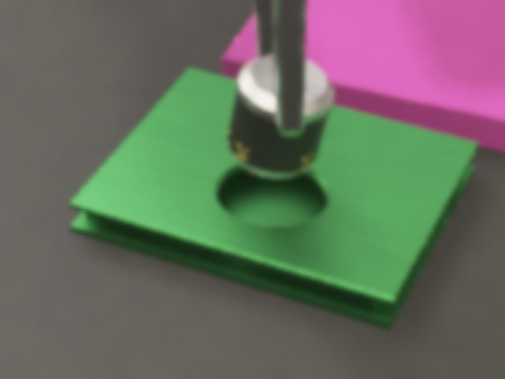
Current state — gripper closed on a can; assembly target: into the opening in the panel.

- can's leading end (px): (270, 154)
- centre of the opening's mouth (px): (272, 192)
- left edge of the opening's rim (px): (218, 188)
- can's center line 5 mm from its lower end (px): (274, 136)
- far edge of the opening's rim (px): (274, 160)
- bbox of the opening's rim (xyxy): [217, 160, 326, 225]
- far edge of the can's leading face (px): (272, 131)
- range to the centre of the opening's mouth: 31.7 cm
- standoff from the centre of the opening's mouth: 7.4 mm
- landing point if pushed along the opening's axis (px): (268, 180)

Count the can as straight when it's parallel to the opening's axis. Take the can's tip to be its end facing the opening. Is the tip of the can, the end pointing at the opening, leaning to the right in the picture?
No

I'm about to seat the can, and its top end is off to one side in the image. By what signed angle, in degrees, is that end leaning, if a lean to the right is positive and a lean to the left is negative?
7°

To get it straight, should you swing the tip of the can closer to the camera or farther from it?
closer

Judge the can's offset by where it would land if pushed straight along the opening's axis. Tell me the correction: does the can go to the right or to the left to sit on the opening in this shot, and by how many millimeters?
To the right, 1.1 millimeters

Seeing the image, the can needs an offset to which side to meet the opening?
The right

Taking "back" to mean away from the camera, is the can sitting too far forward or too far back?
too far back

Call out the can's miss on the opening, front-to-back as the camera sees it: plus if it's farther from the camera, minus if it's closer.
+4.1 mm
